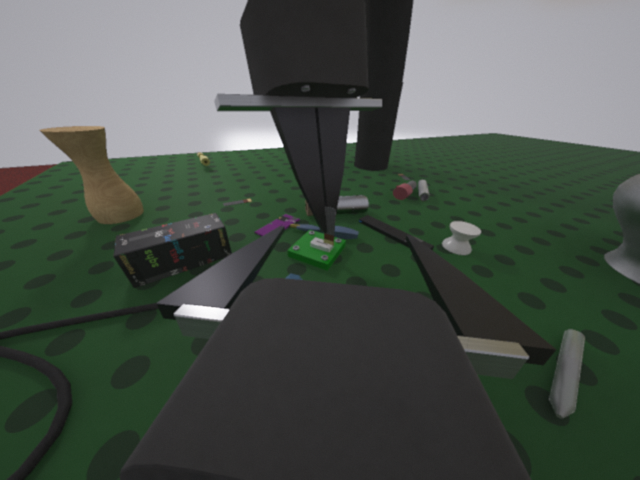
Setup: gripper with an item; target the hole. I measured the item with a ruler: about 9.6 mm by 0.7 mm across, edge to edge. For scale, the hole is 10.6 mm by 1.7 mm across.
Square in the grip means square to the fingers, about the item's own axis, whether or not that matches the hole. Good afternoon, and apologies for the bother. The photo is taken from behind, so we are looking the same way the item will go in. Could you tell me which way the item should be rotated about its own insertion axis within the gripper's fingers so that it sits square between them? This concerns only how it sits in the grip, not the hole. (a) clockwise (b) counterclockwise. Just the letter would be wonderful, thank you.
a

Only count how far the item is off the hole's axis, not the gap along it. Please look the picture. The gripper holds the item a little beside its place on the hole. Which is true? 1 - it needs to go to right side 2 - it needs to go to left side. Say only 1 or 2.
2

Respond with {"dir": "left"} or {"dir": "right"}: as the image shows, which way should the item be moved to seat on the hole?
{"dir": "left"}

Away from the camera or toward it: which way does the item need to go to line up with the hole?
away
